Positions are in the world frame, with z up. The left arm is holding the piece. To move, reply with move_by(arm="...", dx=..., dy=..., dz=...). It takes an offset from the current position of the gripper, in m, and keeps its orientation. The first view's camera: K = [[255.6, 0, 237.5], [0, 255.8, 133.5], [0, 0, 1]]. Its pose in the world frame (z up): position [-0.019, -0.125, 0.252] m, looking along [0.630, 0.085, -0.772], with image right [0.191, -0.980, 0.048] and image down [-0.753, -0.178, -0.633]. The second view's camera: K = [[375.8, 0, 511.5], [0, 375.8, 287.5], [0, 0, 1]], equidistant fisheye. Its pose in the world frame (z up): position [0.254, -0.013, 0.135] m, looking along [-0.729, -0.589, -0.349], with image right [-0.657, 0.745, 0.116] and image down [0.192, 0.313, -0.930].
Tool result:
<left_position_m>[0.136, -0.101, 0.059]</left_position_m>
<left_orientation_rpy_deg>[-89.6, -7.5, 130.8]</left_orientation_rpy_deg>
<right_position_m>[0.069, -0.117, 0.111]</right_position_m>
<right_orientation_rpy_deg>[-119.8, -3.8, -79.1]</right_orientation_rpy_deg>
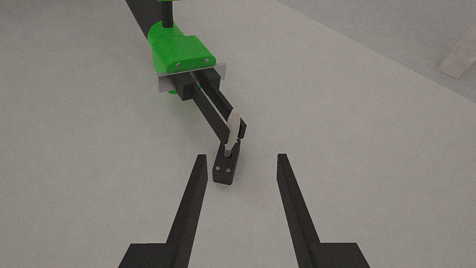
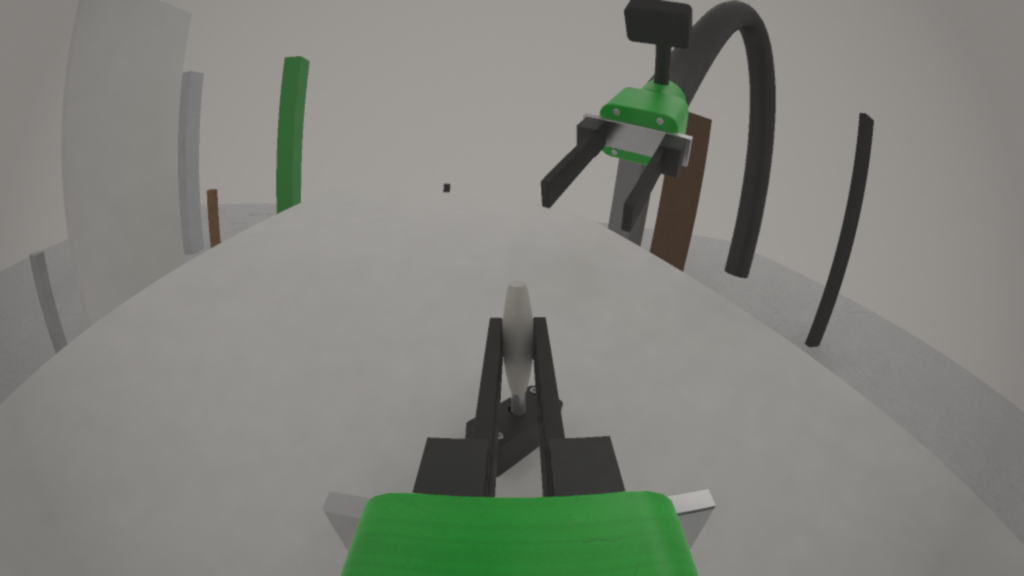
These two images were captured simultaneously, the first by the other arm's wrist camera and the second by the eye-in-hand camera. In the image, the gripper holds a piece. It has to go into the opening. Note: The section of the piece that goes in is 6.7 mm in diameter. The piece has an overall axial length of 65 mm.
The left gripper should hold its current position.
move_by(arm="left", dx=0.000, dy=0.000, dz=0.000)
